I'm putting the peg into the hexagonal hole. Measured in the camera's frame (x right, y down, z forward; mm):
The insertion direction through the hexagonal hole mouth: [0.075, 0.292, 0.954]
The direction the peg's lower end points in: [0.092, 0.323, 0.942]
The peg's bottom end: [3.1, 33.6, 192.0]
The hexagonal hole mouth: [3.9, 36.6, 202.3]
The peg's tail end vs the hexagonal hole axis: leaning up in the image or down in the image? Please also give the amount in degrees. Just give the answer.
up, 1.9 deg
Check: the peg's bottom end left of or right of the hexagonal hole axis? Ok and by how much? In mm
0.0 mm
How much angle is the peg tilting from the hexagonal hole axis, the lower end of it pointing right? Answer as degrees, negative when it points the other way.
1.0
